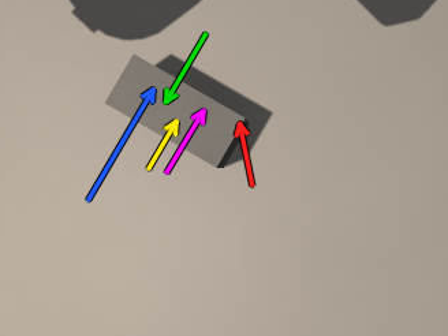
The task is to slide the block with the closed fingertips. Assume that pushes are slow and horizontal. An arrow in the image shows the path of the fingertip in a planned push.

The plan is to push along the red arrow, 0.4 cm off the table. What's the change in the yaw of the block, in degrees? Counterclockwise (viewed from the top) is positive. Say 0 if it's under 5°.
13
